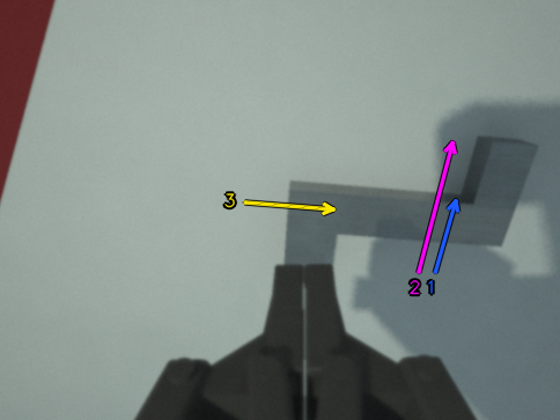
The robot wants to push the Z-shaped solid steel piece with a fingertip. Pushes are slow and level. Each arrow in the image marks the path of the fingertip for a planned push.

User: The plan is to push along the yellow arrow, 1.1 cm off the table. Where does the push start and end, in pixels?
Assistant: From (245, 202) to (333, 209)

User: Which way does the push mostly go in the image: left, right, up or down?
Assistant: right

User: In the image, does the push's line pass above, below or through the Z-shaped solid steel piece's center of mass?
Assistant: Through it

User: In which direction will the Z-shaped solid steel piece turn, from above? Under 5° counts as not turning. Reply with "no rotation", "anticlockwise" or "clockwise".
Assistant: no rotation
